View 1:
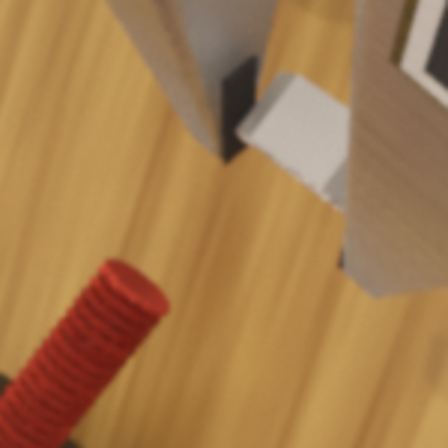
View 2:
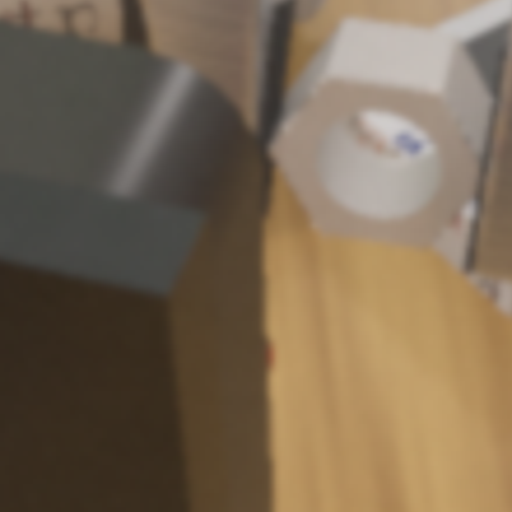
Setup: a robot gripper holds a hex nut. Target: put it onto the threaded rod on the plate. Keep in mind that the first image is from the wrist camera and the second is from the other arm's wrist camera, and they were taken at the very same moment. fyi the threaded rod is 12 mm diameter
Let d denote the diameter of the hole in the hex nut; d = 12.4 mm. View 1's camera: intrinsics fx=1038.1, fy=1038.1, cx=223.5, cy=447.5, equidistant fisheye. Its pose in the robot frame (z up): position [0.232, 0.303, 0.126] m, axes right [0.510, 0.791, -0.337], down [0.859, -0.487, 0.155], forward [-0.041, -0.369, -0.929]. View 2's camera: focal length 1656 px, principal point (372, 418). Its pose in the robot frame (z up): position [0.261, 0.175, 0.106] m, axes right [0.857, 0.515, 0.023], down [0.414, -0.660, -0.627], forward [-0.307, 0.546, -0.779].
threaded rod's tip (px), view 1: (138, 283)
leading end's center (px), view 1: (299, 179)
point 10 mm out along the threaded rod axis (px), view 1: (183, 228)
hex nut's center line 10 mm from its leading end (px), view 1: (345, 118)
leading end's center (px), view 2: (378, 166)
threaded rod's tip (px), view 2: (214, 338)
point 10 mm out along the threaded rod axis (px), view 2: (249, 261)
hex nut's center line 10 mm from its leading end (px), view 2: (394, 109)
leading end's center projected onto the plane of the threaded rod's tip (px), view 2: (302, 356)
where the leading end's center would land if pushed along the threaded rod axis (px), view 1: (179, 322)

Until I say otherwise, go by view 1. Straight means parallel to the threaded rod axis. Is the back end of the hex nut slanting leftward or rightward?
It slants leftward.

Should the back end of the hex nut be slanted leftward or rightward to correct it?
It should be slanted rightward.

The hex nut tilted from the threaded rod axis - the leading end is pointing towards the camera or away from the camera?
towards

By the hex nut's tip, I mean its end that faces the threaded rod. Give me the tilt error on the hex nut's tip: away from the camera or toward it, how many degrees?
Toward the camera, 7.6°

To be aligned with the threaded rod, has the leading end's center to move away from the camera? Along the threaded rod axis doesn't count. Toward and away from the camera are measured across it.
yes

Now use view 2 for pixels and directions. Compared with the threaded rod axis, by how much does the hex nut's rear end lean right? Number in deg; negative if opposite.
-3.2

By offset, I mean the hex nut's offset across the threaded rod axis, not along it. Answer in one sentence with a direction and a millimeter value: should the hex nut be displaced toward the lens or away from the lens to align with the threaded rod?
It should be displaced 2.6 mm away from the lens.
